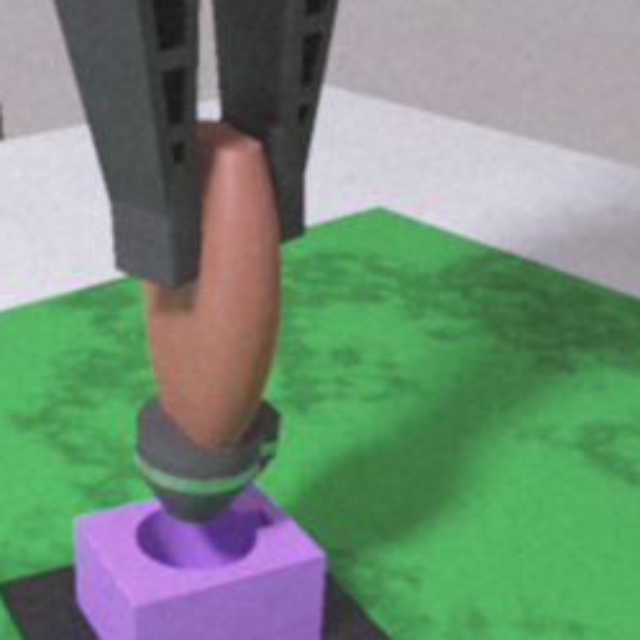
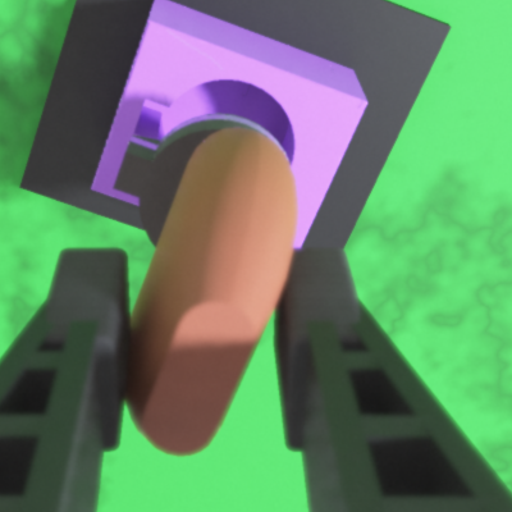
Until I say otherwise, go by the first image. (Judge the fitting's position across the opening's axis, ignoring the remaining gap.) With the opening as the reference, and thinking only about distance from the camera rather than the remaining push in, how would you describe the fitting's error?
Further from the camera than the target
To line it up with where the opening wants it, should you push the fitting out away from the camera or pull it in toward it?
Pull in
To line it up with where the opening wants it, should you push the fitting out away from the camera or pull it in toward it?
Pull in
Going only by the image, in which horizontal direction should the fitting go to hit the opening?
Rightward
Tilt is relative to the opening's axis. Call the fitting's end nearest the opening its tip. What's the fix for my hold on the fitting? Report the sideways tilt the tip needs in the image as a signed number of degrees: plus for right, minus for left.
3.3°
